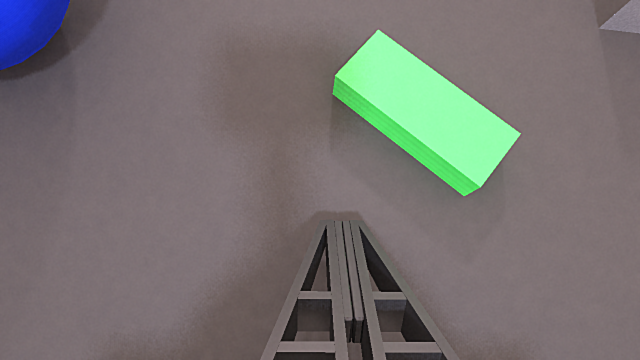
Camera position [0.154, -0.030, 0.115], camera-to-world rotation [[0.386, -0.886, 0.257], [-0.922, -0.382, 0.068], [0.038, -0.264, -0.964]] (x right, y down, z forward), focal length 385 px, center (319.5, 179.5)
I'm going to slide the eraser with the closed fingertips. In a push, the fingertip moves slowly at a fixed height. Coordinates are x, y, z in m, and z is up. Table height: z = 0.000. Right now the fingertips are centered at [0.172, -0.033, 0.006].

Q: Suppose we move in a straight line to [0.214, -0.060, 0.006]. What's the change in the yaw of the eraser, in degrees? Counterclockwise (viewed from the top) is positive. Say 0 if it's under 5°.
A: 32

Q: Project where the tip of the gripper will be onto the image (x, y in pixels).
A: [470, 138]

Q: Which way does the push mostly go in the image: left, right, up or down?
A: right

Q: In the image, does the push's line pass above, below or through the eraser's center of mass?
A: Below it
